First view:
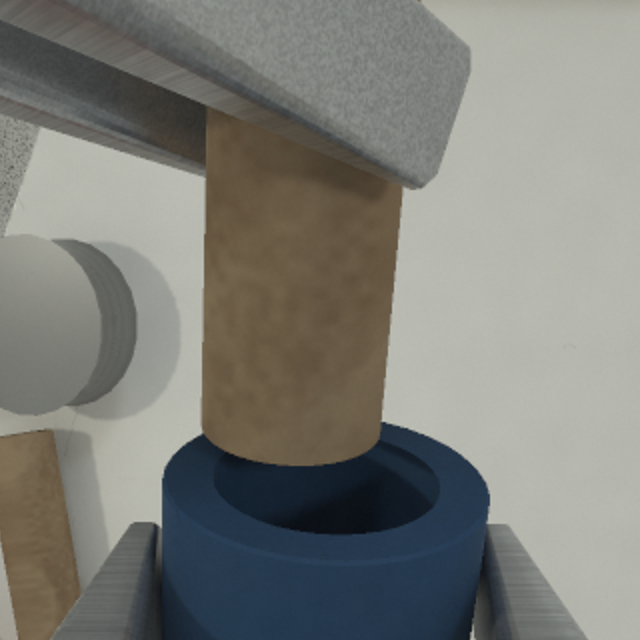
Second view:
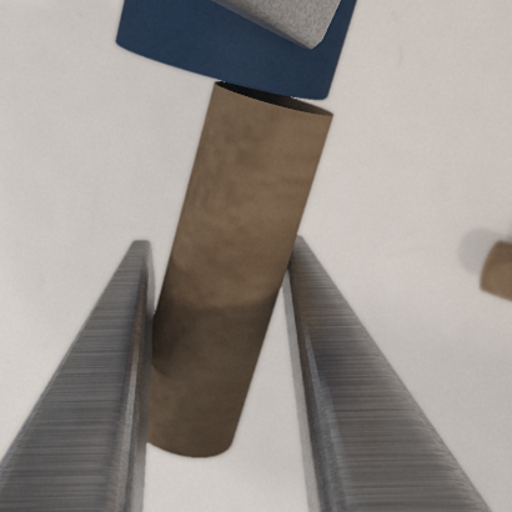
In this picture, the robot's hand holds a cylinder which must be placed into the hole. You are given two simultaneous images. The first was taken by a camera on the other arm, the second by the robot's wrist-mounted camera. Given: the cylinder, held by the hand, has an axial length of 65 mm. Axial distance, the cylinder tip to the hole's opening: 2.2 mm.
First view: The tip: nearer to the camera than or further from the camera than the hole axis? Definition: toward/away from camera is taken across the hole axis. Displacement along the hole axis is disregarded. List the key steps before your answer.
The first view: tip at (290, 426), hole at (326, 478)
The second view: tip at (274, 97), hole at (221, 70)
Let g be the gap along the axis, d the offset away from the first view's camera, and s the offset to the right in the first view
s ≈ -4.4 mm
In the first view it looks 5.8 mm out along the axis: 0.89 g + 0.45 d + 0.01 s = 5.8
In the second view it looks 9.8 mm across the axis (right is positive): 0.86 d - 0.51 s = 9.8
Solving: g = 2.1 mm, d = 8.8 mm
Answer: Further
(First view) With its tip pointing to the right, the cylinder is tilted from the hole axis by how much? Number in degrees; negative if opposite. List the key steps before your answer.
Tip at (290, 426)
20 mm back along its center line: (300, 259)
If it were straight, that would be at (300, 259)
The difference has a component of 0.0 px to the left
At about 9.12 px/mm, that's 0.0 / 9.12 = 0.0 mm
Its tail end leans asin(0.0 / 20) = 0° that way
Answer: 0
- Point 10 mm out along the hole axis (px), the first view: (332, 395)
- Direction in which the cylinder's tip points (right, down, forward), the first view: [-0.05, 0.88, 0.47]
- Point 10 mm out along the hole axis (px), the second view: (206, 128)
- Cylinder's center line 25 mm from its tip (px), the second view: (235, 234)
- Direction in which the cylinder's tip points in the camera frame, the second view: [0.25, -0.92, -0.29]
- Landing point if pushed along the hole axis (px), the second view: (277, 85)
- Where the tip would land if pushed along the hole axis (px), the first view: (289, 442)
